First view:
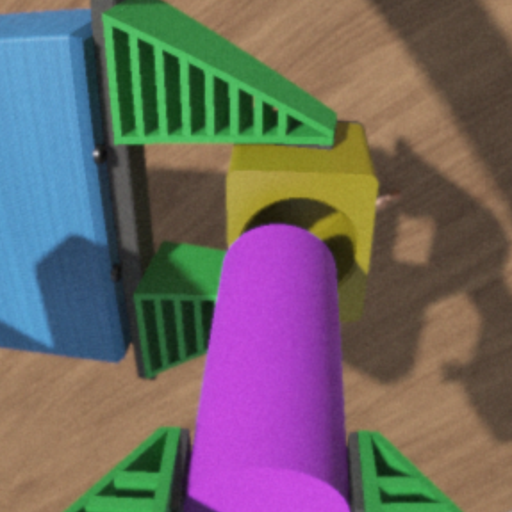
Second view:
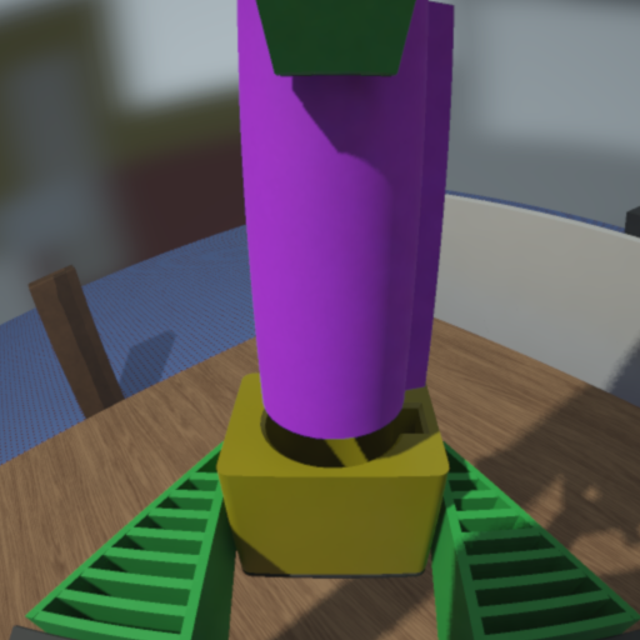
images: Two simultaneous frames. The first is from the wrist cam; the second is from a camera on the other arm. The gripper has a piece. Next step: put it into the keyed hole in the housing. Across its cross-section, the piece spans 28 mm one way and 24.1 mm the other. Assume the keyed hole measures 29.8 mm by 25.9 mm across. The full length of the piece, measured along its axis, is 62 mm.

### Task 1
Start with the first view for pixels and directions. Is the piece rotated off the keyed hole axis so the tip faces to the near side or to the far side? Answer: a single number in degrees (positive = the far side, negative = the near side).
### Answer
0
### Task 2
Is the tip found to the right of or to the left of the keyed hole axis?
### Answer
Left
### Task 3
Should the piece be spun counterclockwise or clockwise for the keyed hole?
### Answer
Clockwise
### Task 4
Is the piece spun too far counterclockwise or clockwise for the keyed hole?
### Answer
Counterclockwise
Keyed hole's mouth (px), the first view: [299, 251]
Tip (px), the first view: [279, 273]
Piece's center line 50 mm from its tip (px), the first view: [269, 457]
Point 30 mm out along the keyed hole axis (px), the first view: [300, 338]
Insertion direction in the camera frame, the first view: [0.01, -0.66, 0.75]
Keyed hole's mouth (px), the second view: [333, 417]
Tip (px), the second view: [333, 392]
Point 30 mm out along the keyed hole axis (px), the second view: [332, 264]
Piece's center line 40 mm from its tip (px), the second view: [332, 147]
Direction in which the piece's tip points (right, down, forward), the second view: [0.00, 0.81, 0.58]
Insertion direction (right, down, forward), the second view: [0.00, 0.82, 0.57]
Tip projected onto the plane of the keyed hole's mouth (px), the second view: [333, 432]
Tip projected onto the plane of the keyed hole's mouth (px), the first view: [279, 251]
